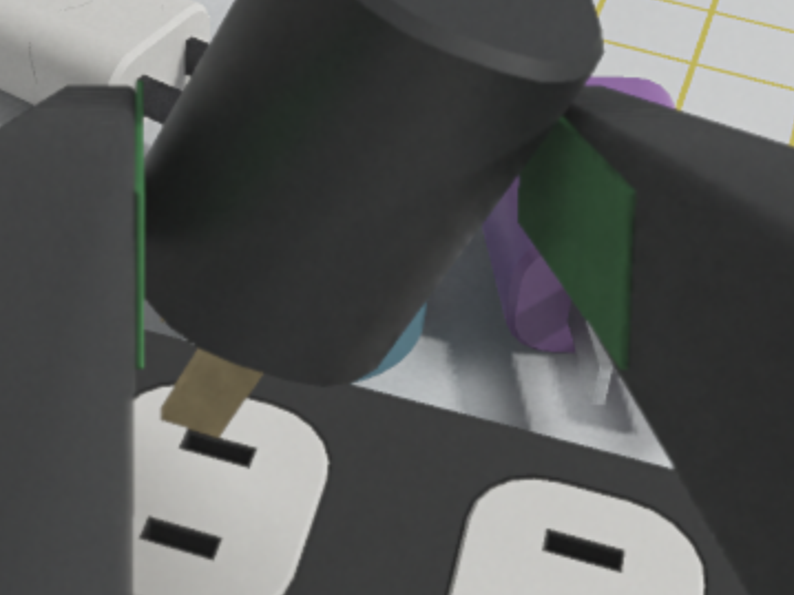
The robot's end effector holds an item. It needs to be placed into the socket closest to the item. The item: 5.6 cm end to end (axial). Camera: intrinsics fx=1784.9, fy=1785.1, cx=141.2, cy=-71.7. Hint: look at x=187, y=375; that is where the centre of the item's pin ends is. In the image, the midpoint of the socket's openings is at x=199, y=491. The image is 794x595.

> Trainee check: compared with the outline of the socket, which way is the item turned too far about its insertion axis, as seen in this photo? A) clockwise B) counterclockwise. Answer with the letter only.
B

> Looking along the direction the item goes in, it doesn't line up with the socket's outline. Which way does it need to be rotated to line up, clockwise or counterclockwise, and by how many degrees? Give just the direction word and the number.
clockwise 19

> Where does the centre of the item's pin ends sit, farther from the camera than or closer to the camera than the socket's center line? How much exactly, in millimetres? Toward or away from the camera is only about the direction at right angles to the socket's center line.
Farther, 2 mm

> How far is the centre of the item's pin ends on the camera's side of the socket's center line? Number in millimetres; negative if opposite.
-2

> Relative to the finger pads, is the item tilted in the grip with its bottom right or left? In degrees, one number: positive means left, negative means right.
23

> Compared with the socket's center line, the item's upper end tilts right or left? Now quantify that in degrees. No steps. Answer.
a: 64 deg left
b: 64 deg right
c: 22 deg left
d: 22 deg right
d

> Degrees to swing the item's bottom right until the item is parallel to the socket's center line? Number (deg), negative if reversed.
22

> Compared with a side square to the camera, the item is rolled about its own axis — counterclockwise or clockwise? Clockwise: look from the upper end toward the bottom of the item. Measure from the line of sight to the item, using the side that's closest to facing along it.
Counterclockwise

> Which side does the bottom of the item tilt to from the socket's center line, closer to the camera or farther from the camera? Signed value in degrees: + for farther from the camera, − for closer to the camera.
3

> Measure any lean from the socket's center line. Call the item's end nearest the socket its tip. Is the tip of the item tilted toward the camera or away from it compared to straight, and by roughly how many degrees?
Away from the camera, 3°

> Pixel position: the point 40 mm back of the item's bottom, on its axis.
x=370, y=91

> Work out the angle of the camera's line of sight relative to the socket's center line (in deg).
42 deg

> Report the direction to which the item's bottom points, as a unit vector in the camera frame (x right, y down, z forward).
[-0.39, 0.76, 0.52]

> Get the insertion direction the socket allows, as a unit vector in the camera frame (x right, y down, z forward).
[-0.03, 0.86, 0.50]

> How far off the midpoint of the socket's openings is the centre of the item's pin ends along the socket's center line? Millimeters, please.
14 mm

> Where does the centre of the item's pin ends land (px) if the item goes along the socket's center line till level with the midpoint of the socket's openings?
x=182, y=474
